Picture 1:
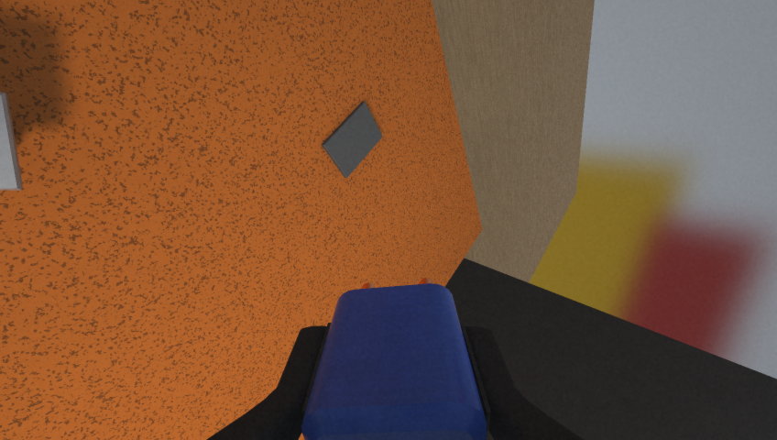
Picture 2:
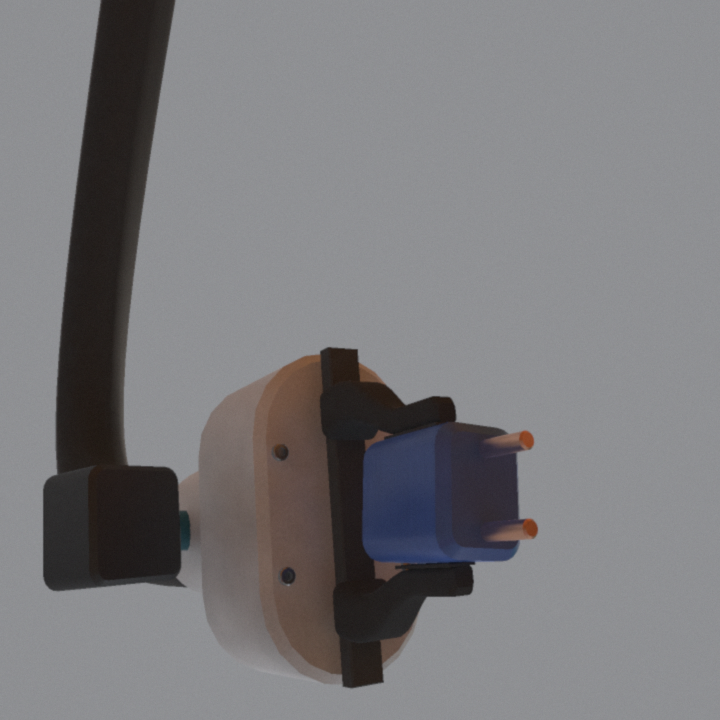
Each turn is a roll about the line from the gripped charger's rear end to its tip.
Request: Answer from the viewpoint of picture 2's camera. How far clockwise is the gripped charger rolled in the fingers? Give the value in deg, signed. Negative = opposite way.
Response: 6

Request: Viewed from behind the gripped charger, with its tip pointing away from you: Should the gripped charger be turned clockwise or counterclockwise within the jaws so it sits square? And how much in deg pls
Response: 6 deg clockwise

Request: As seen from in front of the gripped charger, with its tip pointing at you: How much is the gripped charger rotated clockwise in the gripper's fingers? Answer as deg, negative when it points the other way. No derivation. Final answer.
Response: 6
